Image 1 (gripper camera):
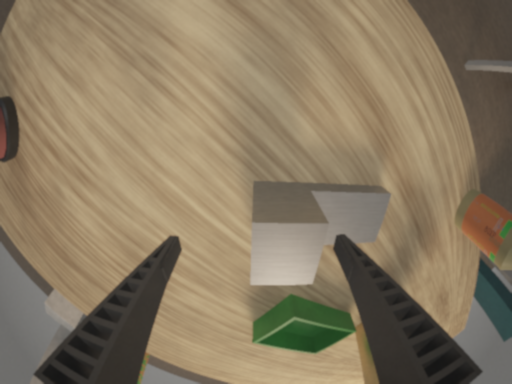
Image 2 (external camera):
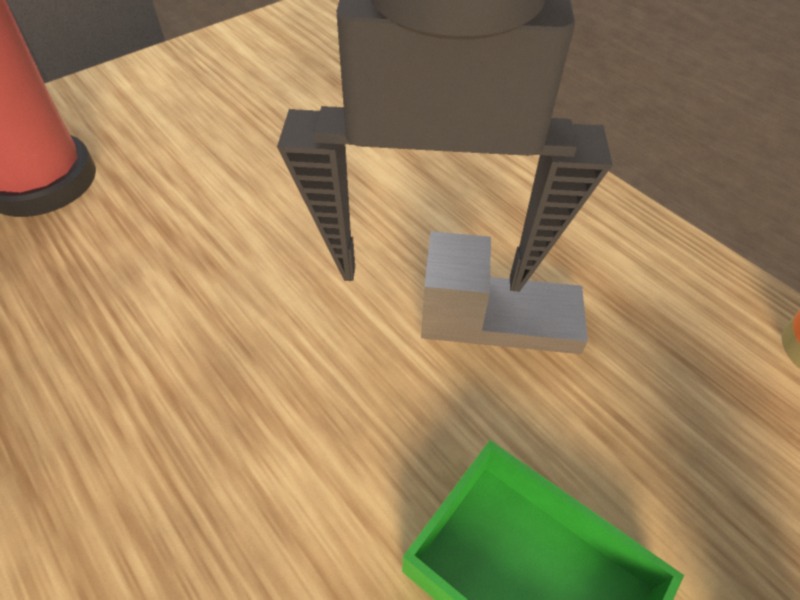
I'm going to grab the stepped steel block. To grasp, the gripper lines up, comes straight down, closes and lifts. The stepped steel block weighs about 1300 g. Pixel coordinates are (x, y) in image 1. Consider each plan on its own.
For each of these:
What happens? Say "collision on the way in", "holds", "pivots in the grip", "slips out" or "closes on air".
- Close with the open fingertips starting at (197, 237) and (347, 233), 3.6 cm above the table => holds
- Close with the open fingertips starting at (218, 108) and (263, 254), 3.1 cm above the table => collision on the way in
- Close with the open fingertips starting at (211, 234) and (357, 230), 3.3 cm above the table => holds
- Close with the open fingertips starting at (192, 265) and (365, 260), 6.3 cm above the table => closes on air
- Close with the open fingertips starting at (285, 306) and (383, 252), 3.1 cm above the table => closes on air
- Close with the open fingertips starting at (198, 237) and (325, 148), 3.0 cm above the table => slips out
